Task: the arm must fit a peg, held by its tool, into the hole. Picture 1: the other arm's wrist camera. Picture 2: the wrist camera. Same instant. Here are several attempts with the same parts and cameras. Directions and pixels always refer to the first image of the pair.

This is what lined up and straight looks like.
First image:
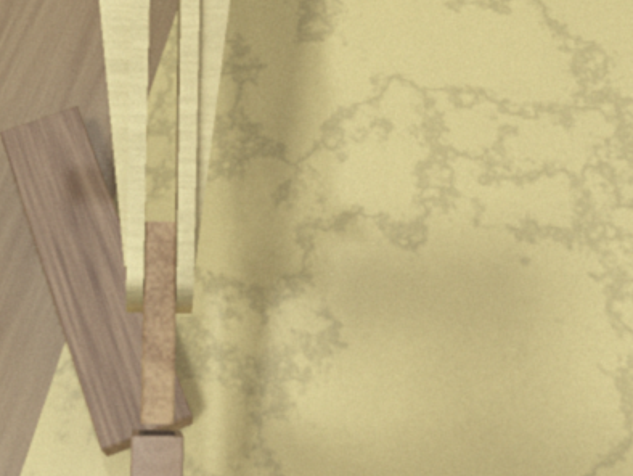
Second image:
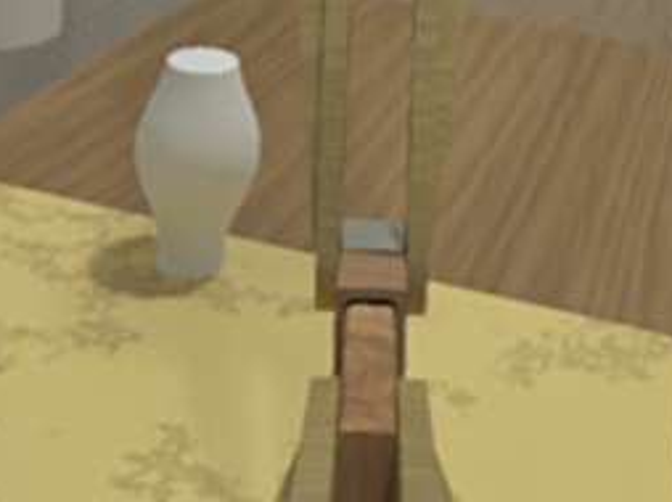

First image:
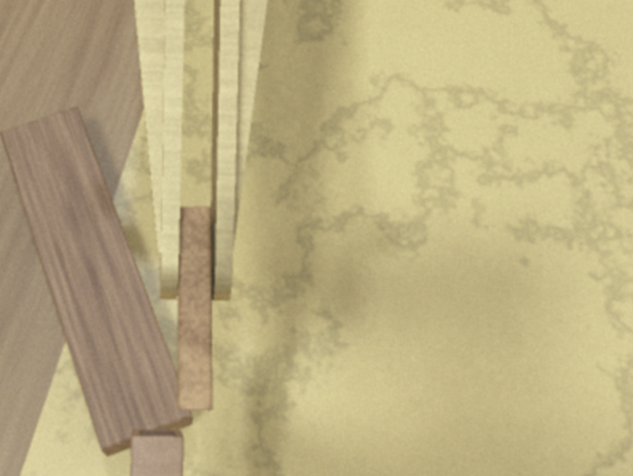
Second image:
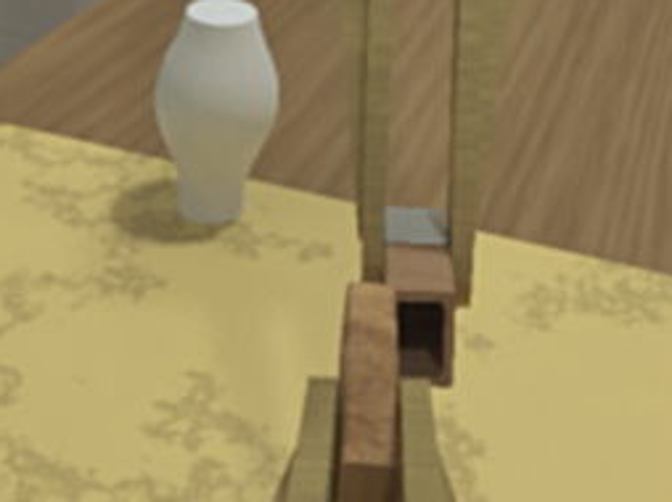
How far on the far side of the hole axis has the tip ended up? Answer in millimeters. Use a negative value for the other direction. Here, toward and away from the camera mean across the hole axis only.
-3.9

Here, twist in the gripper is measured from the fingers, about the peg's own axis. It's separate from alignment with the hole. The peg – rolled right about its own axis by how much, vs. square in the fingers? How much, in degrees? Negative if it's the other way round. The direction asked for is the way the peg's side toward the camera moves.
-5

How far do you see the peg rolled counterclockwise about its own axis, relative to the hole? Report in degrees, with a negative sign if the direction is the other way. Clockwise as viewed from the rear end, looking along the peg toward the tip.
-5

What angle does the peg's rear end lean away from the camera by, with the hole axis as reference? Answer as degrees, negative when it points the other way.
5
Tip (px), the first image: (195, 409)
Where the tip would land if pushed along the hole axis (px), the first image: (195, 436)

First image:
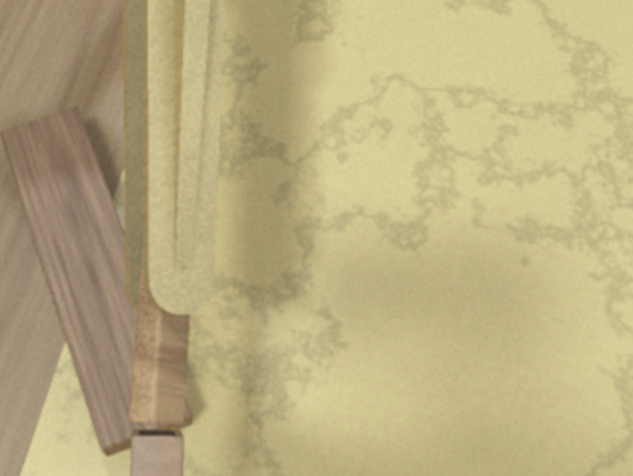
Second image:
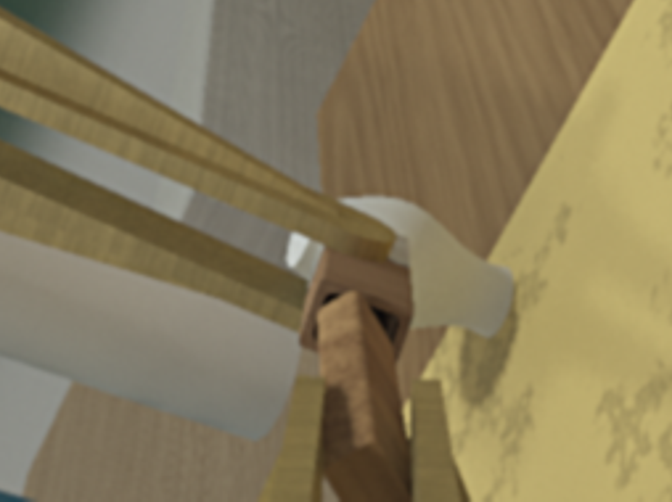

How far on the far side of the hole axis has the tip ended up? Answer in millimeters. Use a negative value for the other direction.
-0.1

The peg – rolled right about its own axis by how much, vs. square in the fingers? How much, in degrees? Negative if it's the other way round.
32

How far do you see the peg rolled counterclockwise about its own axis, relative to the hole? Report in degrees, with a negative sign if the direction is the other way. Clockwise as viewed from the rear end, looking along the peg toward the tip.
-40

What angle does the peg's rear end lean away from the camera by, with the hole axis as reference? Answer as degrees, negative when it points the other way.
5
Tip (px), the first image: (156, 423)
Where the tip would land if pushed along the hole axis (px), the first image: (156, 433)

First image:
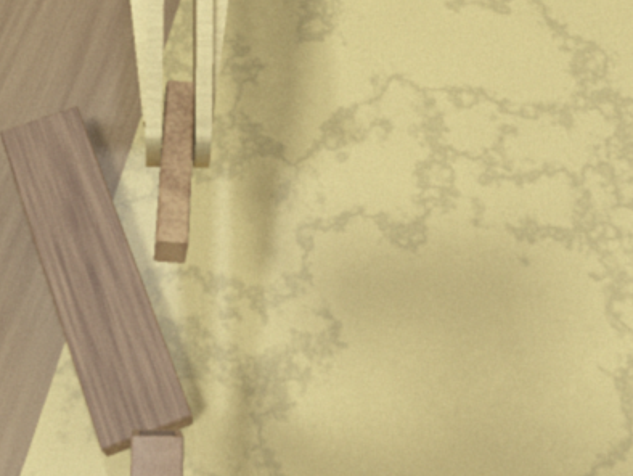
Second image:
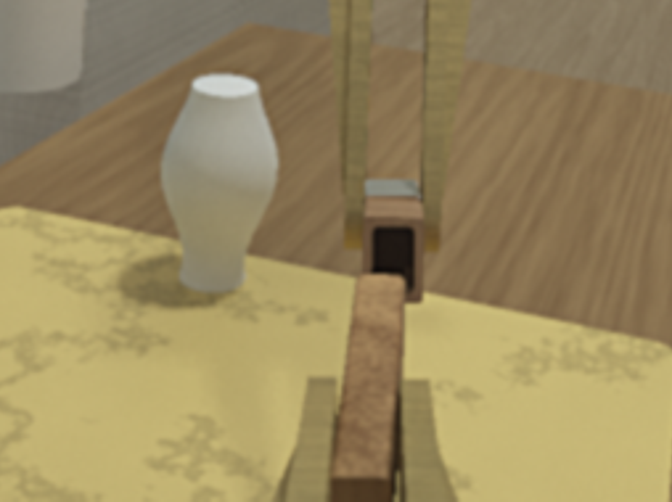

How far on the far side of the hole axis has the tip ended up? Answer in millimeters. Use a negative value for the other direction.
-1.4

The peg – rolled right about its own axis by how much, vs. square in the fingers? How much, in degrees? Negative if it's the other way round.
2

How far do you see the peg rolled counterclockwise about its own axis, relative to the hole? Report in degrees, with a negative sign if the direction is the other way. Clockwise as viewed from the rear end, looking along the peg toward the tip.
1

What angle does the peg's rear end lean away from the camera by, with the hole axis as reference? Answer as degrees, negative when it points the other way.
17
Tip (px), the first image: (170, 252)
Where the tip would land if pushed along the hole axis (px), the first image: (168, 434)

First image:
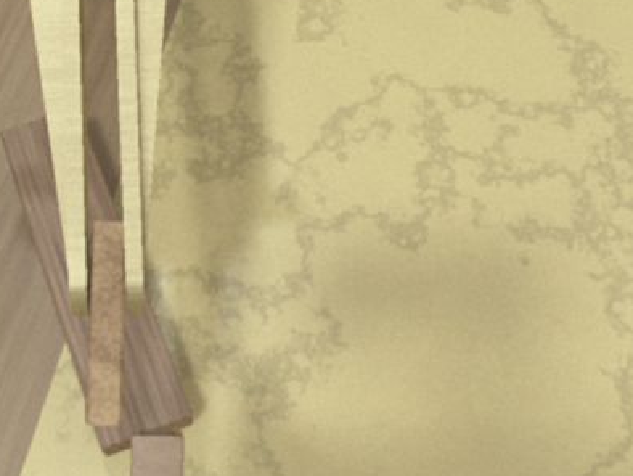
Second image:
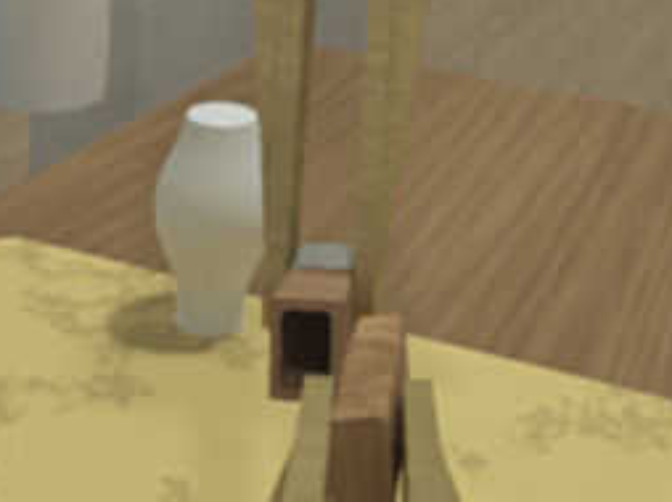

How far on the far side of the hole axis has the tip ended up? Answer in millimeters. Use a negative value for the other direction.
-0.2

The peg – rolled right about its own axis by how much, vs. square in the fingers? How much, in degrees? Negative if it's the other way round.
7

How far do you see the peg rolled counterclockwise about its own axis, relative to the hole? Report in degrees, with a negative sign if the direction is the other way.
7

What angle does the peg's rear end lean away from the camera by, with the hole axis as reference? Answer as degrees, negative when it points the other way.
0
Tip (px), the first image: (102, 422)
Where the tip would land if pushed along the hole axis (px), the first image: (102, 432)

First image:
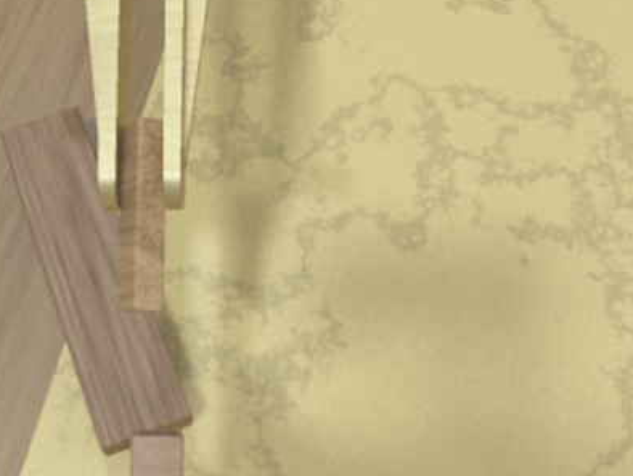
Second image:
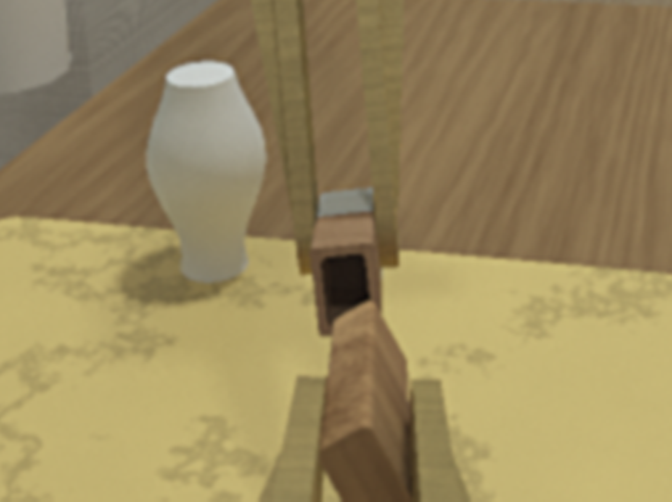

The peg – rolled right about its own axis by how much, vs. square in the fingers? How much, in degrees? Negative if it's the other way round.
31

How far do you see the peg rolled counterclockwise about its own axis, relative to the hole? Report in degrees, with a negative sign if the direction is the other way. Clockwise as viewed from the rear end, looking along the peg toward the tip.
23

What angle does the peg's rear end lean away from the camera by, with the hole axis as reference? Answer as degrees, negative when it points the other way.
0
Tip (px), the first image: (139, 311)
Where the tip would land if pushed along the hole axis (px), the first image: (137, 432)
